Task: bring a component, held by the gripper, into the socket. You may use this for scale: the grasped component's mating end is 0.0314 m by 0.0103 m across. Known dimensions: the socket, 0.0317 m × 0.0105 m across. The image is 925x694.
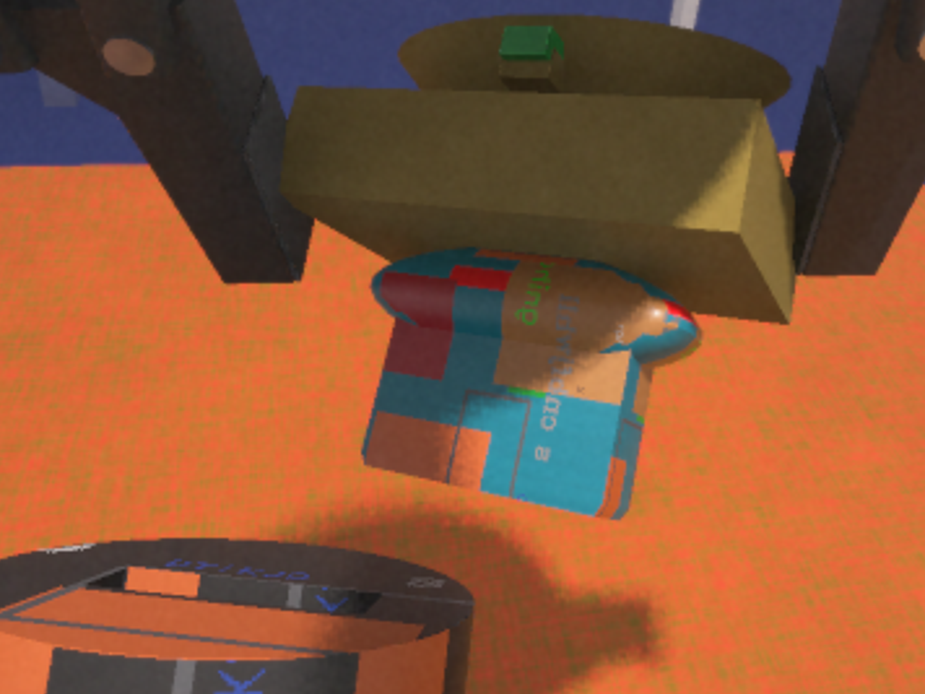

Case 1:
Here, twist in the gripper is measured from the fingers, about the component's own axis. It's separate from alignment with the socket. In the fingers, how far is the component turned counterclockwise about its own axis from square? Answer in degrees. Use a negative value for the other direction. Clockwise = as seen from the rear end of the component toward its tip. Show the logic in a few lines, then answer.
Across its tip, its midline runs from (385, 469) to (607, 518)
Square in the fingers, that would run from (369, 466) to (613, 519)
So it's rolled about 20° clockwise
Final answer: -20
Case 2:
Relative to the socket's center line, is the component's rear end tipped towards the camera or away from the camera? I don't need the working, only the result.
away
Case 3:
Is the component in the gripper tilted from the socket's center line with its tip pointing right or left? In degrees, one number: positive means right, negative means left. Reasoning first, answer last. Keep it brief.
Tip at (490, 492)
50 mm back along its center line: (573, 112)
If it were straight, that would be at (531, 91)
The difference has a component of 48.4 px right
At about 7.54 px/mm, that's 48.4 / 7.54 = 6.4 mm
Its rear end leans asin(6.4 / 50) = 7° that way, so its tip points left
Final answer: -7
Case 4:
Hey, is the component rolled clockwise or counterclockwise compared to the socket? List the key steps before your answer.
Across its tip, its midline runs from (385, 469) to (607, 518)
Matched to the socket, that would run from (369, 466) to (613, 519)
So it's rolled about 20° clockwise
Final answer: clockwise
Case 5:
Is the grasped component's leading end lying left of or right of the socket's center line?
right
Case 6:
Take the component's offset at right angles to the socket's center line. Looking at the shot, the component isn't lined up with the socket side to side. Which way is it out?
Right
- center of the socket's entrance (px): (239, 589)
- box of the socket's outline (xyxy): [82, 566, 383, 614]
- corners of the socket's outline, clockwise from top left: (82, 584), (128, 566), (383, 593), (362, 614)
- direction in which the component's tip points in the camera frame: [-0.20, 0.94, -0.27]
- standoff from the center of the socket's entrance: 13.4 mm
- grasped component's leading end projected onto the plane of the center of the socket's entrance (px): (478, 610)
